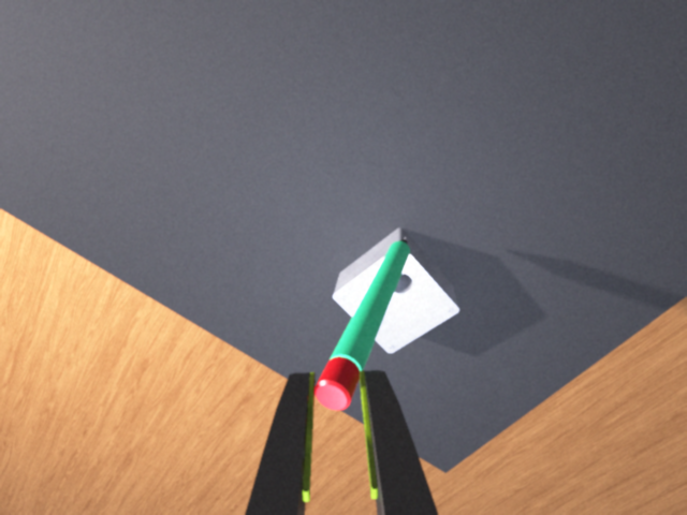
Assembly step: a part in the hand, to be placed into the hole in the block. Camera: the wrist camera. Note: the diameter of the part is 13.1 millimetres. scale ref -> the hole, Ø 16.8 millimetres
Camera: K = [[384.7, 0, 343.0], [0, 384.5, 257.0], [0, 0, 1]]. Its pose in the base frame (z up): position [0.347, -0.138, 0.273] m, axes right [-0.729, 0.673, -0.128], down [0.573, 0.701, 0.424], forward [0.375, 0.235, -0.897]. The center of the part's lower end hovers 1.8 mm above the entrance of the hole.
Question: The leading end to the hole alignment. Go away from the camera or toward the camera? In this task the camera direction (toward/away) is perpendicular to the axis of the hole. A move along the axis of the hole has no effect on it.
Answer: Away
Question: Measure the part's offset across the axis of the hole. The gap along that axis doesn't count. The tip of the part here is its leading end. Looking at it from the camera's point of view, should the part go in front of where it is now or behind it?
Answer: behind
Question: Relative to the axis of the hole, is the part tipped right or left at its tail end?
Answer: Left
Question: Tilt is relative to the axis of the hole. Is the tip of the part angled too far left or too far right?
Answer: Too far right
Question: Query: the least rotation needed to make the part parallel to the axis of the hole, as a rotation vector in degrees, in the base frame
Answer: [-7, -8, 0]
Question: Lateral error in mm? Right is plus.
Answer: 4 mm
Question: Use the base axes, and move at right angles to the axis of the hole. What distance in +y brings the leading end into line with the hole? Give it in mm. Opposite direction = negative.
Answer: +26
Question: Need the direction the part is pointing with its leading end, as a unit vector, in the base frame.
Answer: [-0.14, 0.12, -0.98]
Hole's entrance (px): [401, 283]
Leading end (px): [405, 238]
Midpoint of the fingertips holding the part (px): [337, 375]
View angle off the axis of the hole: 29°
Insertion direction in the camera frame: [0.13, -0.42, 0.90]
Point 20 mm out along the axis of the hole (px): [401, 298]
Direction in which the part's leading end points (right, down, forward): [0.31, -0.41, 0.86]
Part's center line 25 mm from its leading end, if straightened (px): [406, 254]
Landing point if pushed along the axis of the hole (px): [405, 237]
